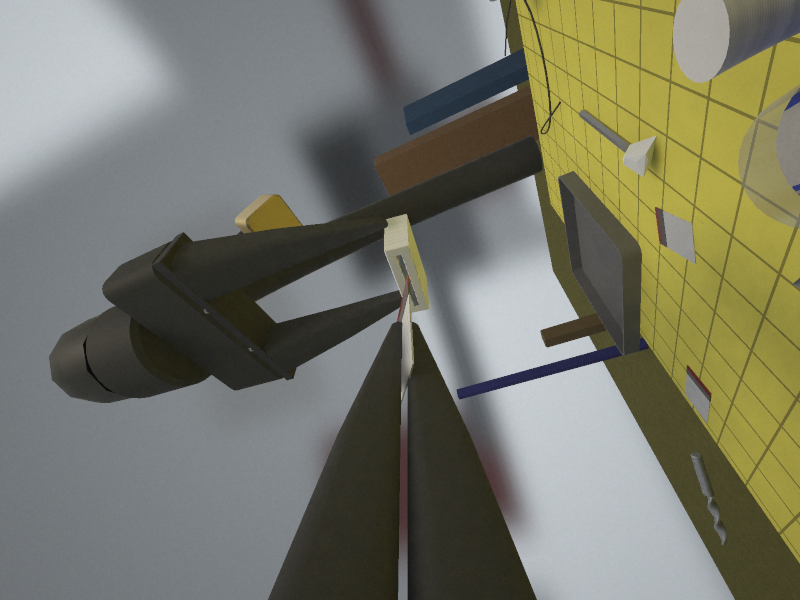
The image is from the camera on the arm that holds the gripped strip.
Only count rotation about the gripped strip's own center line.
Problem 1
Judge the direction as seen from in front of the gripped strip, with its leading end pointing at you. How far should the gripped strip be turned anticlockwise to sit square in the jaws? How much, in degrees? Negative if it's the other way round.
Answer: -8
